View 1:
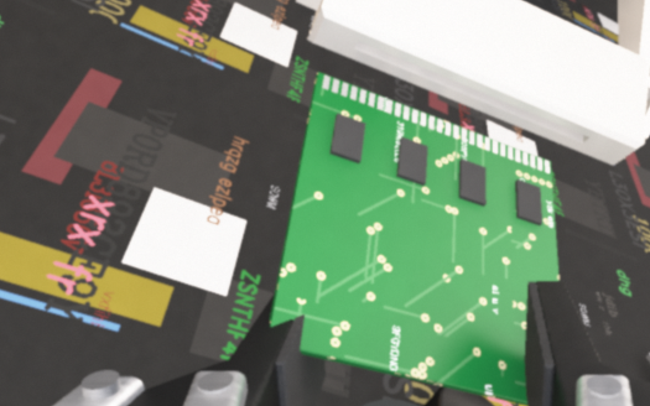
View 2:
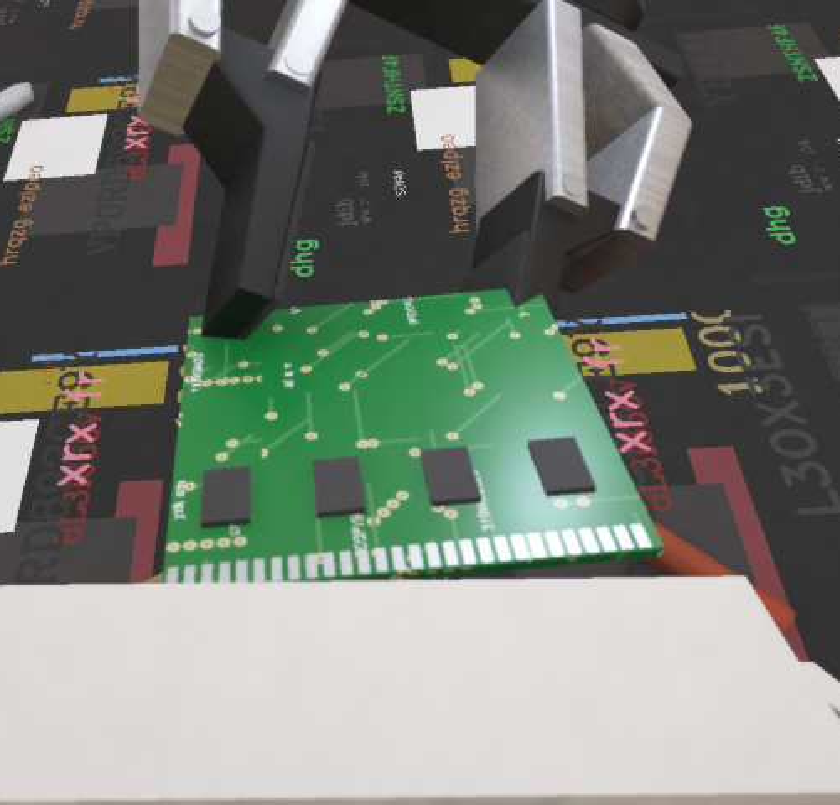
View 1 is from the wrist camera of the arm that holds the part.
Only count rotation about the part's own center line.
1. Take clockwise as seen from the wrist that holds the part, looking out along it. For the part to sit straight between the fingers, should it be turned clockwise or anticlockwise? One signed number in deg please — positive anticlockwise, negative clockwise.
29
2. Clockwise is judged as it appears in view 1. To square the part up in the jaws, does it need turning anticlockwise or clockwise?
anticlockwise
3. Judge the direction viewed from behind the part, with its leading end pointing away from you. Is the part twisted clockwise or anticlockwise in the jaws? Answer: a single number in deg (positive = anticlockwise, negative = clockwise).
-29
